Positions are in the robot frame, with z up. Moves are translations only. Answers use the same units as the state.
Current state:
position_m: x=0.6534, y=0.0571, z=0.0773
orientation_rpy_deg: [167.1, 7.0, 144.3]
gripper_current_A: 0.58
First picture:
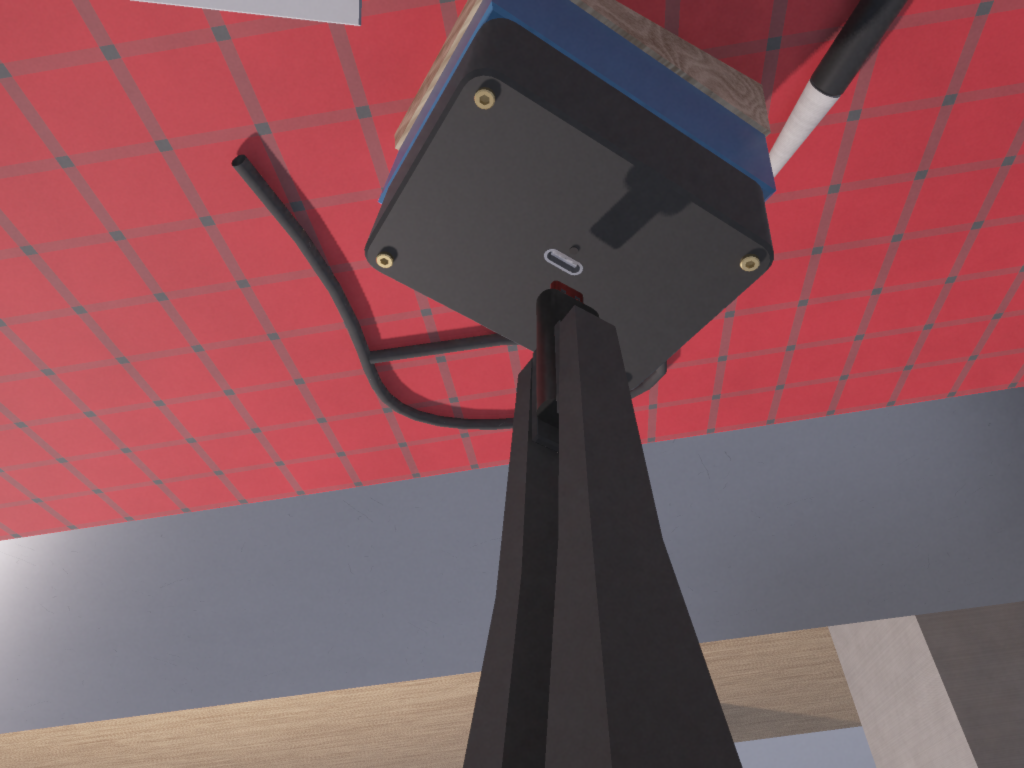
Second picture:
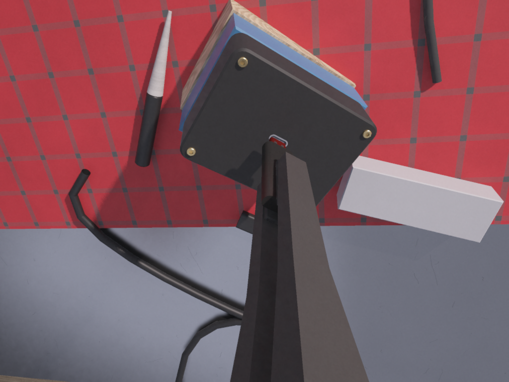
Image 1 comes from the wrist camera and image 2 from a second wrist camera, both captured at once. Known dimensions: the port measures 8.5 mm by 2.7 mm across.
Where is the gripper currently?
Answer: x=0.6534, y=0.0571, z=0.0773
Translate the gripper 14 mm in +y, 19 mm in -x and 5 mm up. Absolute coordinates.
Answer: x=0.6344, y=0.0711, z=0.0823
